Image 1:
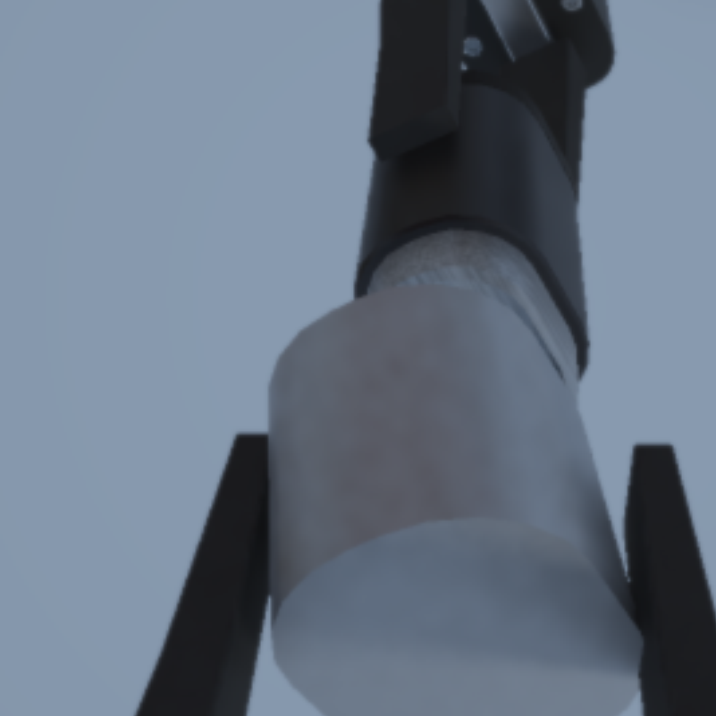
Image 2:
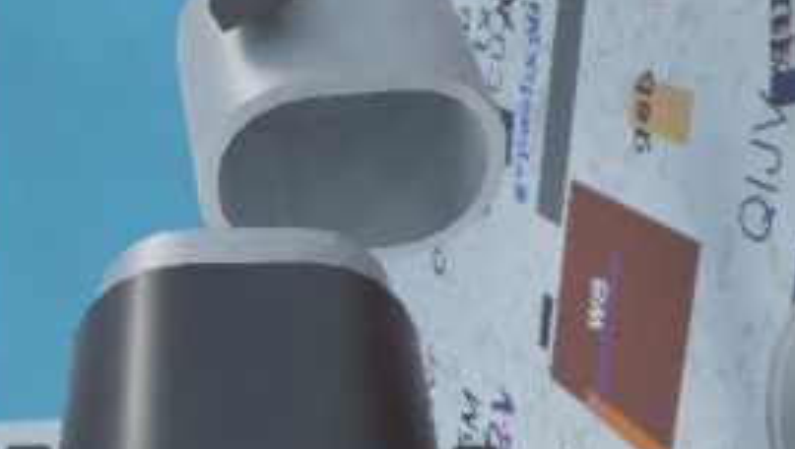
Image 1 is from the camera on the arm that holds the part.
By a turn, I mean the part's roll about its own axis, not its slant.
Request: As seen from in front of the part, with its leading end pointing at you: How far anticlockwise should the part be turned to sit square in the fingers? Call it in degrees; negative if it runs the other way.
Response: +27
